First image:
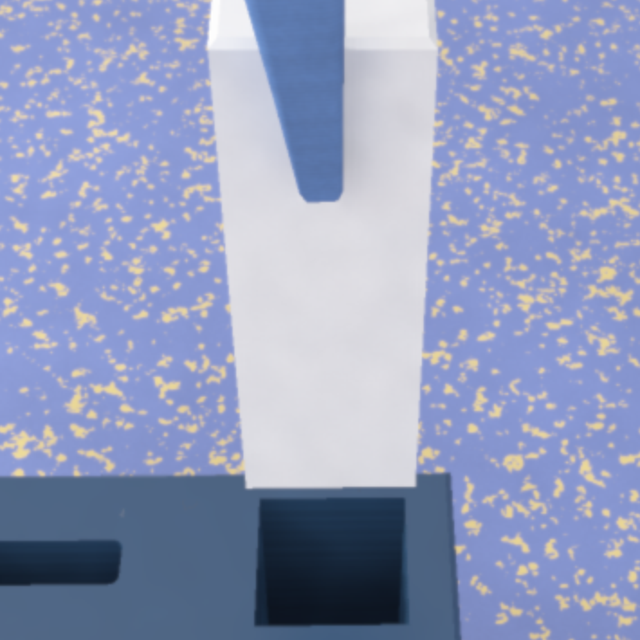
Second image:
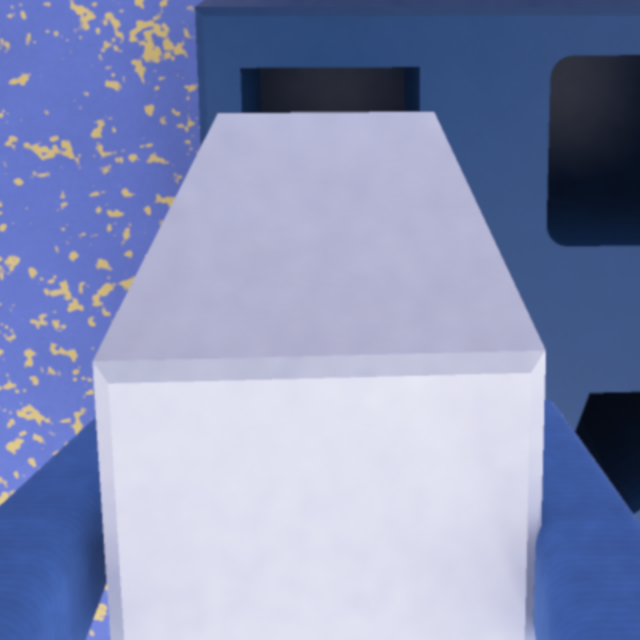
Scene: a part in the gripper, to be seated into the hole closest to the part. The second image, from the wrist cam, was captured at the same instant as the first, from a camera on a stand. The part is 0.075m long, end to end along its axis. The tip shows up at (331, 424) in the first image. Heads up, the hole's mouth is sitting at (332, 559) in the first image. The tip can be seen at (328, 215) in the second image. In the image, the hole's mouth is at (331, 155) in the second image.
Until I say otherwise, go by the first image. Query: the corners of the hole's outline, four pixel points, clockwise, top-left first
(259, 498), (405, 497), (409, 624), (253, 626)
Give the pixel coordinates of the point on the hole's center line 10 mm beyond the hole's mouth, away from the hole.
(331, 522)
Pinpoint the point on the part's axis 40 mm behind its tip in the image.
(327, 219)
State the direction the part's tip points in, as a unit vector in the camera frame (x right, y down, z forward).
[-0.03, 0.68, 0.73]
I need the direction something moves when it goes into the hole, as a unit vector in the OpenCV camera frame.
[-0.03, 0.68, 0.73]
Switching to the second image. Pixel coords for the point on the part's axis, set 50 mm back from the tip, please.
(327, 386)
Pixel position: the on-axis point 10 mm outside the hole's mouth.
(331, 170)
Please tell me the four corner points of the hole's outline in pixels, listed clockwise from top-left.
(240, 67), (419, 66), (419, 238), (245, 241)
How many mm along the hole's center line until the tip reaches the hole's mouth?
33.7 mm
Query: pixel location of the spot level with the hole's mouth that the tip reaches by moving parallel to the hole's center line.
(330, 154)
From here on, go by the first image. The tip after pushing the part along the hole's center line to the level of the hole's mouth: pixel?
(332, 558)
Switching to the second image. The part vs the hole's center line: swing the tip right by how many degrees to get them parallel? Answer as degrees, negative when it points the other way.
0
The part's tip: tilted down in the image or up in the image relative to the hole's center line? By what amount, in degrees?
0°
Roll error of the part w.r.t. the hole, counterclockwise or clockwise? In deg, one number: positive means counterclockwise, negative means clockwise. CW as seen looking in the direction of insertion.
0
